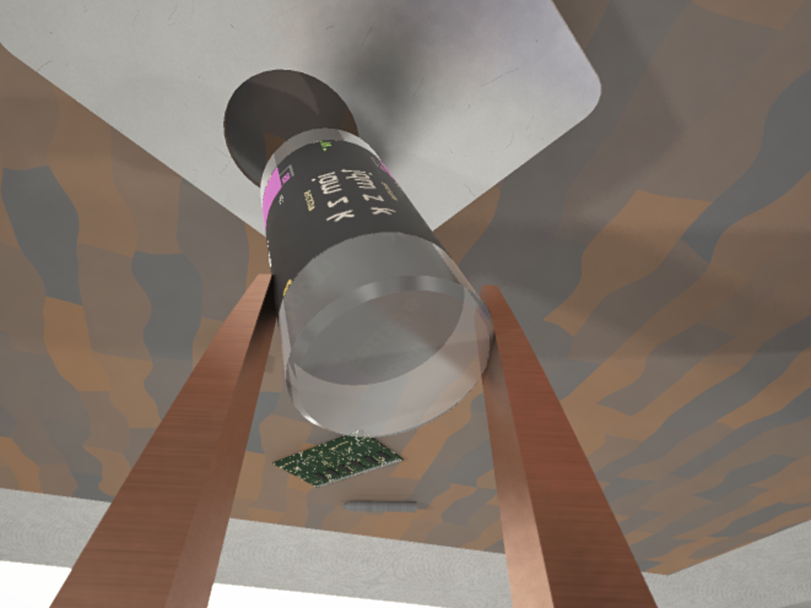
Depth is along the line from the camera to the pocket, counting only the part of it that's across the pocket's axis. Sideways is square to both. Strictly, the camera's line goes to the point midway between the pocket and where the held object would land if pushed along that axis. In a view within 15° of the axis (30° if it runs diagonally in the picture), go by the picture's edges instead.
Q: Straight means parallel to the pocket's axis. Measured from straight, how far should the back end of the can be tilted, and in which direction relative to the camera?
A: 13°, away from the camera
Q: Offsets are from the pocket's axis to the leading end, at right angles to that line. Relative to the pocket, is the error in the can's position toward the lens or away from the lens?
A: Away from the lens
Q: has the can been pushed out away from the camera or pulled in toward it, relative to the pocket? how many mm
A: pushed out away from the camera, 7.2 mm
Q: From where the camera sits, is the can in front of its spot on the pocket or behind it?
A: behind
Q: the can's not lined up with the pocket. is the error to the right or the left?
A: to the right
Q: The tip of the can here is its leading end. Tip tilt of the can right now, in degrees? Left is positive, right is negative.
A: +13°
